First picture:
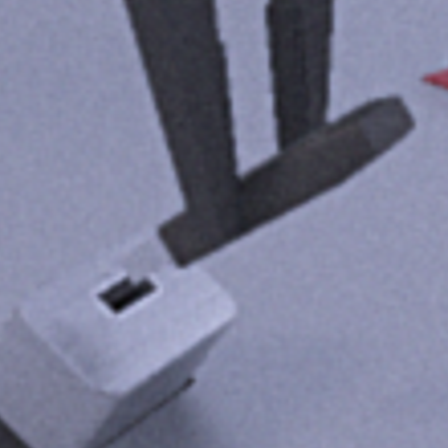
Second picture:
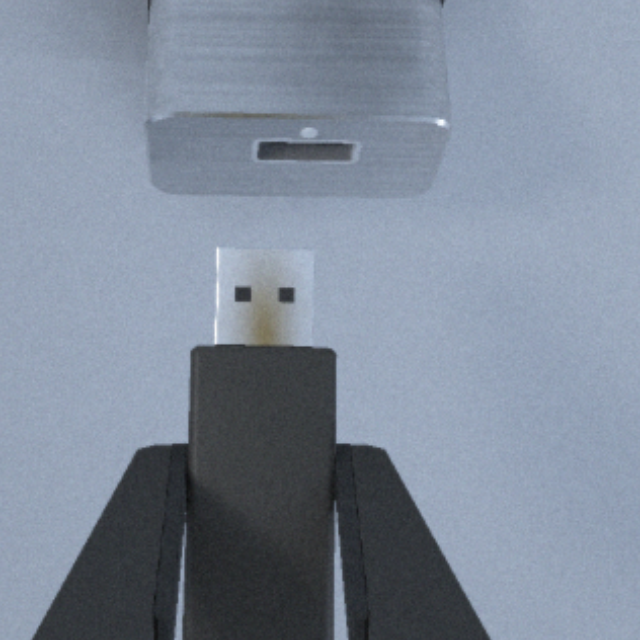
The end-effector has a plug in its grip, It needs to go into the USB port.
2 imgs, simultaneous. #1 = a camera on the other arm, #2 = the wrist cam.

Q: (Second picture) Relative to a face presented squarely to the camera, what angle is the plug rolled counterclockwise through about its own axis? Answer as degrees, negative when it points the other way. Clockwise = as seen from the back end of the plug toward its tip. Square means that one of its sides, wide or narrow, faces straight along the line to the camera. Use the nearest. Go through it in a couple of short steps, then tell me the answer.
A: Across its tip, its midline runs from (217, 247) to (314, 249)
Square to the camera, that would run from (217, 247) to (314, 249)
So it's rolled about 0°
Answer: 0
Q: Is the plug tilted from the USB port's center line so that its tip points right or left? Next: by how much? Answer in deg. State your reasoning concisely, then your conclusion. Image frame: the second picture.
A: Tip at (265, 248)
30 mm back along its center line: (260, 499)
If it were straight, that would be at (266, 497)
The difference has a component of 7.7 px left
At about 8.66 px/mm, that's 7.7 / 8.66 = 0.9 mm
Its back end leans asin(0.9 / 30) = 2° that way, so its tip points right
Answer: right, 2°
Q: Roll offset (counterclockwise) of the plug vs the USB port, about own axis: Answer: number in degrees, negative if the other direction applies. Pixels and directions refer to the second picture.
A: 2
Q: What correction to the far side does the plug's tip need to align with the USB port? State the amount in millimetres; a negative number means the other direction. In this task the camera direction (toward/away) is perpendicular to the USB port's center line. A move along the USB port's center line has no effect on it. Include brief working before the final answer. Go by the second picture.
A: The second picture: tip at (265, 248), USB port at (305, 151)
The first picture: tip at (147, 257), USB port at (127, 292)
Let g be the gap along the axis, d the offset away from the second picture's camera, and s the offset to the right in the second picture
s ≈ -5.2 mm
In the second picture it looks 11.9 mm out along the axis: 0.88 g + 0.47 d + 0.01 s = 11.9
In the first picture it looks -0.5 mm across the axis (right is positive): 0.97 d + 0.22 s = -0.5
Solving: g = 13.2 mm, d = 0.7 mm
Answer: -0.7
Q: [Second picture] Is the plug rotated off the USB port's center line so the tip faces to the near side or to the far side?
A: near side
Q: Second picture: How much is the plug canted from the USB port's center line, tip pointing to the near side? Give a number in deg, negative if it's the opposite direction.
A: 20
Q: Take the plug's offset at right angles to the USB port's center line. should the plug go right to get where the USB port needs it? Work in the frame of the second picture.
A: yes
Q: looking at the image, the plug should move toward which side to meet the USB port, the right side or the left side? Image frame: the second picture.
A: the right side
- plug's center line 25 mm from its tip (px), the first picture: (253, 197)
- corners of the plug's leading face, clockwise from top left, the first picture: (116, 259), (161, 230), (176, 254), (132, 284)
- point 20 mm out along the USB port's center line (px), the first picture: (180, 213)
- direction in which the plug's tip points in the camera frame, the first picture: [-0.72, 0.26, 0.65]
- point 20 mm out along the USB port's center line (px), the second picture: (309, 298)
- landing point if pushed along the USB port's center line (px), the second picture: (265, 154)
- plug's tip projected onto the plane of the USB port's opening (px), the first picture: (112, 308)
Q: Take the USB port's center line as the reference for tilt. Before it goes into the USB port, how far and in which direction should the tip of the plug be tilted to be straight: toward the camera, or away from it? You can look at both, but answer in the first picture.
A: 6° toward the camera
